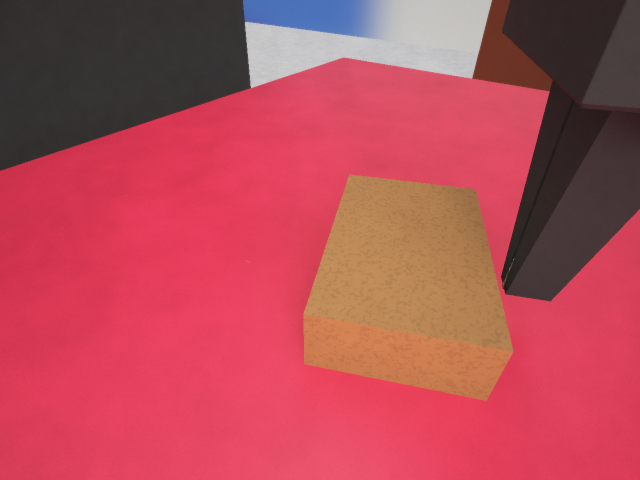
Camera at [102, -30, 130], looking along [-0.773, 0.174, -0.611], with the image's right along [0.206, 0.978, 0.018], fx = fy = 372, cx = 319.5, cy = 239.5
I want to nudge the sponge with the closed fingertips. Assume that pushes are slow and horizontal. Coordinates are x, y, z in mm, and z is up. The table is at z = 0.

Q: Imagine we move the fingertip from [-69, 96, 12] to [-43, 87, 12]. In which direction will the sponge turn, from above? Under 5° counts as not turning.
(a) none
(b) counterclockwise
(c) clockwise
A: c
